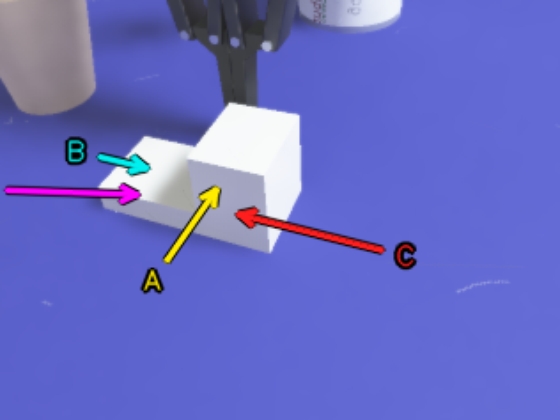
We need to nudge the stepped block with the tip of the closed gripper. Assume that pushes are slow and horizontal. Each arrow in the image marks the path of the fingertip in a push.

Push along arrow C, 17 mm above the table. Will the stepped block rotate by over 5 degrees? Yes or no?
Yes
